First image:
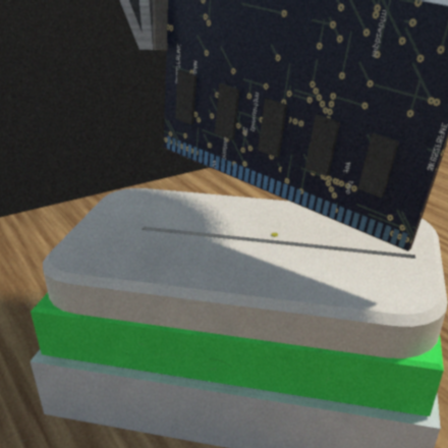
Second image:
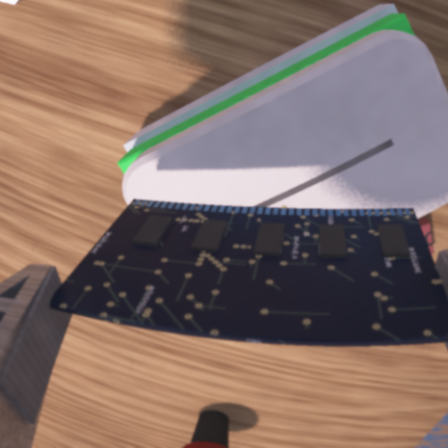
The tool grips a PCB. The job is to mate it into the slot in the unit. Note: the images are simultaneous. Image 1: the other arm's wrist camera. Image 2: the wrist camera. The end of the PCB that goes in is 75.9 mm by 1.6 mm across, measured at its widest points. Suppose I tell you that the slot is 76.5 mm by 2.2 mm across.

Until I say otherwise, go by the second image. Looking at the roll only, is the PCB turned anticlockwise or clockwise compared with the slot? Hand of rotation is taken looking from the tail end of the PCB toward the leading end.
clockwise
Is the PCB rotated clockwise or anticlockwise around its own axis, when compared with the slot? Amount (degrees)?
clockwise, 27°
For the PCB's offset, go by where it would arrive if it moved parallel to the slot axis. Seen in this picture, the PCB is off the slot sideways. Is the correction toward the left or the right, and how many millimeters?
Toward the right, 2 mm
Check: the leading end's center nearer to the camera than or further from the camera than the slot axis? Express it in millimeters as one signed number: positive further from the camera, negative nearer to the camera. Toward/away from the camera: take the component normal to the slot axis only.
-5
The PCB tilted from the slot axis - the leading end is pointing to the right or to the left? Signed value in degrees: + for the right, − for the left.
5
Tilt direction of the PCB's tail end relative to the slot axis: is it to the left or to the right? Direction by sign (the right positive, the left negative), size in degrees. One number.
-5
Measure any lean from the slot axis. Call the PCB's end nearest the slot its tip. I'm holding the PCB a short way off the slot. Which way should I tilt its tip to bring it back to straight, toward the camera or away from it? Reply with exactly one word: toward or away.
away
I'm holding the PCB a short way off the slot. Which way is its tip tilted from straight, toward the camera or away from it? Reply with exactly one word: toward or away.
toward
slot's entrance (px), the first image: x=272, y=241
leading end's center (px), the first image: x=272, y=192
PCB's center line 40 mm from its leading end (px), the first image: x=299, y=16
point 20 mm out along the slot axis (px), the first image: x=275, y=172
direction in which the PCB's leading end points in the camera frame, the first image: [-0.08, 0.79, 0.61]
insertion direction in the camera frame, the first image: [0.02, 0.81, 0.59]
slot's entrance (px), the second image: x=278, y=198
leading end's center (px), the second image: x=269, y=209
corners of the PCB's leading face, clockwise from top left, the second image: x=139, y=198, x=407, y=207, x=406, y=212, x=139, y=203
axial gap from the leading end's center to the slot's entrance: 17 mm
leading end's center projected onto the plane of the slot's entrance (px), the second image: x=270, y=184
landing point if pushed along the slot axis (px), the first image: x=269, y=250
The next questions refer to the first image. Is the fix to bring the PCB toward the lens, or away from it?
Away from the lens, 5 mm.
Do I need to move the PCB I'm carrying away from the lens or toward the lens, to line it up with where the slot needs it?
I need to move it away from the lens.
